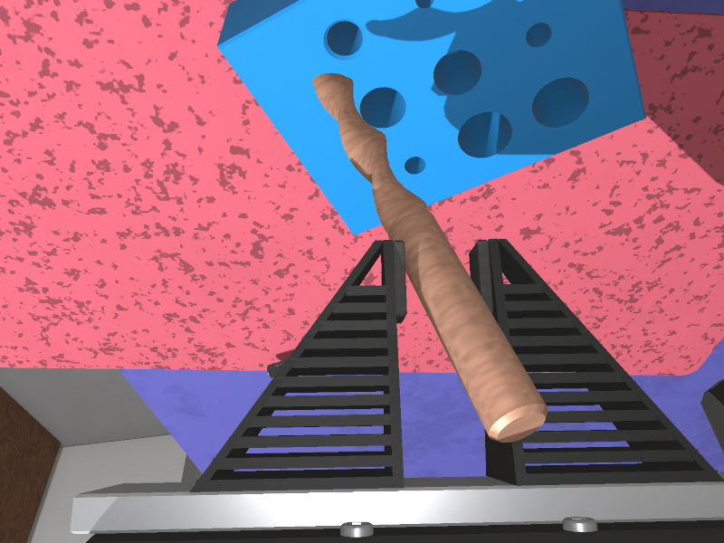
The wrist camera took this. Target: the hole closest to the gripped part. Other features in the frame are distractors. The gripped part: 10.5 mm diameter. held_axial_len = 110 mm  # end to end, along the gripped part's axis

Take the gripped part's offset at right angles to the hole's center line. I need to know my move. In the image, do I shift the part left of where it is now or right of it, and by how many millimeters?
Right of it, 4.1 mm
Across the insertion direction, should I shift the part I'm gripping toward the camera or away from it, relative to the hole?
I should shift it away from the camera.
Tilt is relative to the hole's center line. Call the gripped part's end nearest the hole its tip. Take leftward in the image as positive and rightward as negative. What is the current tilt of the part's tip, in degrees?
16°
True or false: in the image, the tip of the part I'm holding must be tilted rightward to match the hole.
True
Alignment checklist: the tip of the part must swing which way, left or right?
right
